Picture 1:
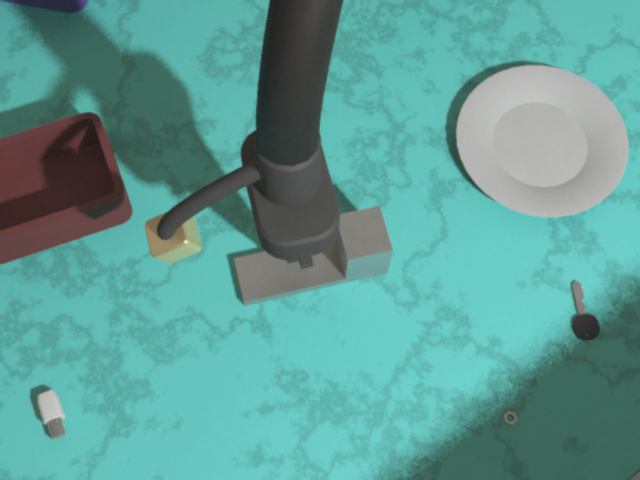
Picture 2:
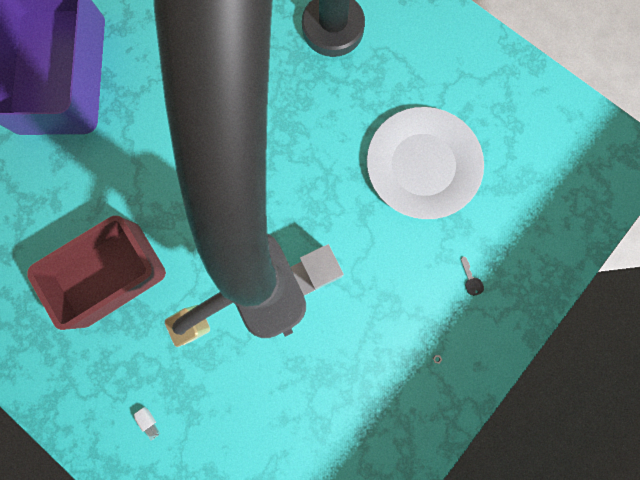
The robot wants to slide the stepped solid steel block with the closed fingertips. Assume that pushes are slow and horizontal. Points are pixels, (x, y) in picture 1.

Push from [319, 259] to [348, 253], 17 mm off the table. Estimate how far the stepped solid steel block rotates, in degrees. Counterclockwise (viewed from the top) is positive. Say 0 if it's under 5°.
0
